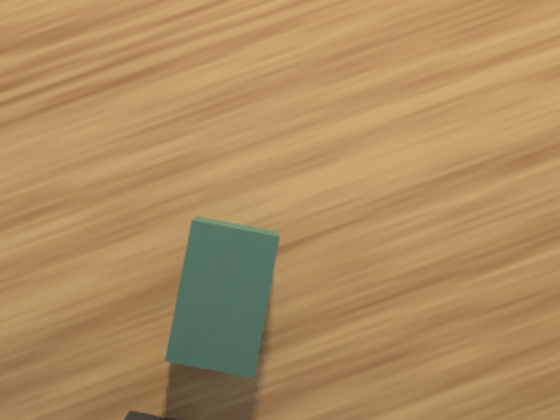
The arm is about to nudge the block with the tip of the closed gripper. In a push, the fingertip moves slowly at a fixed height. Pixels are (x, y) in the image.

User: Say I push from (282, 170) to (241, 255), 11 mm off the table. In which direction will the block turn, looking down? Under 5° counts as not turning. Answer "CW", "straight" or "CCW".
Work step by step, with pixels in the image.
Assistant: In the image, it goes mostly down.
The center of mass is at (223, 292).
The push's line passes through the center of mass.
Pushing down, through the center of mass, slides it with almost no turn.
Answer: straight
